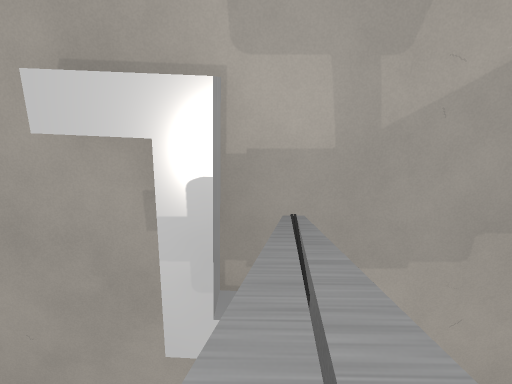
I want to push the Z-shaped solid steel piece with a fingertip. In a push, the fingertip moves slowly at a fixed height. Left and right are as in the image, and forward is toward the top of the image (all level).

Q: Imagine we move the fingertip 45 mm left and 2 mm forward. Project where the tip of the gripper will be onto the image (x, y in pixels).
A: (165, 229)

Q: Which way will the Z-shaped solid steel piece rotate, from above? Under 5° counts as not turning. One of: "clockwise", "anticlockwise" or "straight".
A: straight

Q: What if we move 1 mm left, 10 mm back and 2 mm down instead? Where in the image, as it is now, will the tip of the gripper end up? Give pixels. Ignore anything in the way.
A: (287, 256)
